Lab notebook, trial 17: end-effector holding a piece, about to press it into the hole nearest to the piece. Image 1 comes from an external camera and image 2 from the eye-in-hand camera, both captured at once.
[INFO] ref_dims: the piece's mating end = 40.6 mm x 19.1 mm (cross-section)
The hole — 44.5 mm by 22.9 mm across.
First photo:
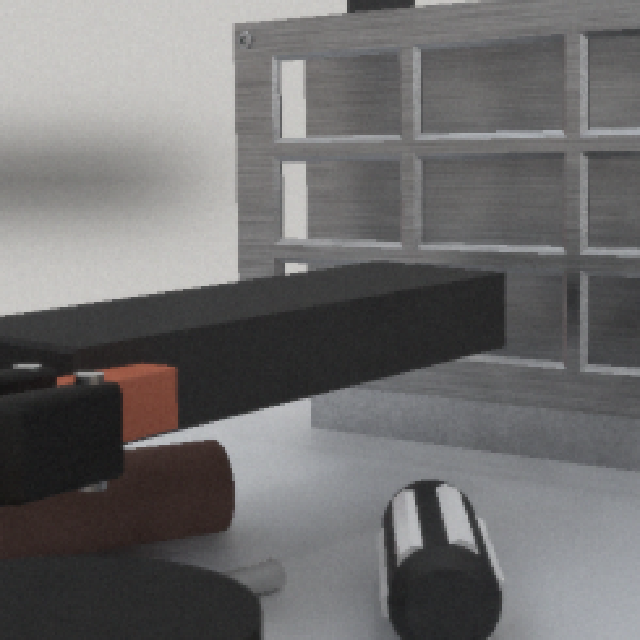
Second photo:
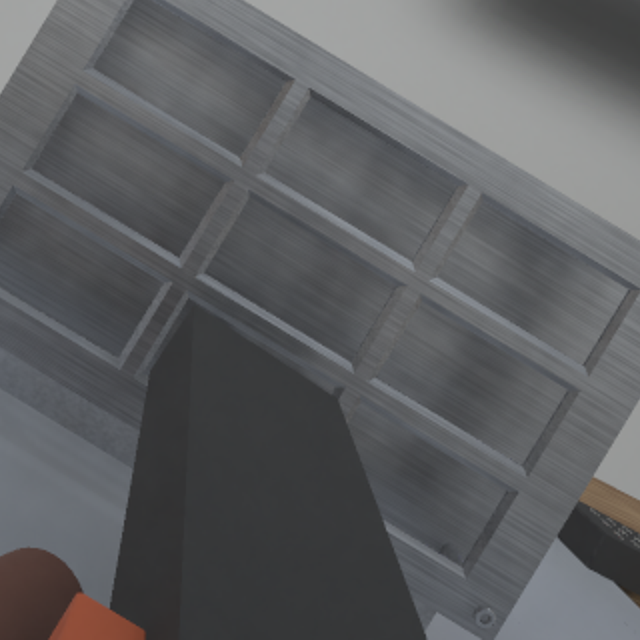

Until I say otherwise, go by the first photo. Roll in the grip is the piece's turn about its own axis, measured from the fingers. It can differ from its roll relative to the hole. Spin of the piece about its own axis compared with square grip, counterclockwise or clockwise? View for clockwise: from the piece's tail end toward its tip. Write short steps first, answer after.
Across its tip, its midline runs from (440,334) to (441,270)
Square in the fingers, that would run from (441,334) to (440,269)
So it's rolled about 2° clockwise
Answer: Clockwise
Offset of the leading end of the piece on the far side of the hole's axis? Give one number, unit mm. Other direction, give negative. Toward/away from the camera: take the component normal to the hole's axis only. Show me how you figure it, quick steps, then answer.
The first photo: tip at (441,302), hole at (487,314)
The second photo: tip at (243,383), hole at (239,382)
Let g be the gap along the axis, d the offset away from the first photo's camera, and s the offset downward in the first photo
s ≈ -5.2 mm
In the first photo it looks 11.4 mm out along the axis: 0.54 g + 0.84 d + 0.01 s = 11.4
In the second photo it looks 0.4 mm out along the axis: 0.31 g - 0.48 d + 0.82 s = 0.4
Solving: g = 18.1 mm, d = 2.0 mm
Answer: +2.0
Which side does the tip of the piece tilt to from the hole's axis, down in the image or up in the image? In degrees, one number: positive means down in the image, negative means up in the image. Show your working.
Tip at (441,302)
50 mm back along its center line: (318,326)
If it were straight, that would be at (319,320)
The difference has a component of 5.5 px down in the image
At about 4.3 px/mm, that's 5.5 / 4.3 = 1.3 mm
Its tail end leans asin(1.3 / 50) = 1° that way, so its tip points up in the image
Answer: -1
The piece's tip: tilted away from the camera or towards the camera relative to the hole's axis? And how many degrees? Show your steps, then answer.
If it were straight, the piece would be seen about 35° from end-on
It's seen about 35° from end-on
Its tail end leans 35 - 35 = 0°
Answer: 0 degrees
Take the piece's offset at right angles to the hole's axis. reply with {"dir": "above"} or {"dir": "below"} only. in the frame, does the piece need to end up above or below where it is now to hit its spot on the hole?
{"dir": "below"}
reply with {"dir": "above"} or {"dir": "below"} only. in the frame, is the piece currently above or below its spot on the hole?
{"dir": "above"}
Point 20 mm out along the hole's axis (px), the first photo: (446,321)
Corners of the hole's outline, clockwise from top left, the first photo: (419,269), (560,275), (560,362), (420,350)
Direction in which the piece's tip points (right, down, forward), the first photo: [0.61, -0.09, 0.79]
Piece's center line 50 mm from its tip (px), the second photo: (253,473)
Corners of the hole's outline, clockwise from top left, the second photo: (188,298), (337,388), (290,465), (142,375)
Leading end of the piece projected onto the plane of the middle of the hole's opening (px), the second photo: (239,360)
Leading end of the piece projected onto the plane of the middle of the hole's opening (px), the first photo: (478,296)
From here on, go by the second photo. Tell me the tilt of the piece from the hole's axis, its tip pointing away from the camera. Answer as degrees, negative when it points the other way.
-1
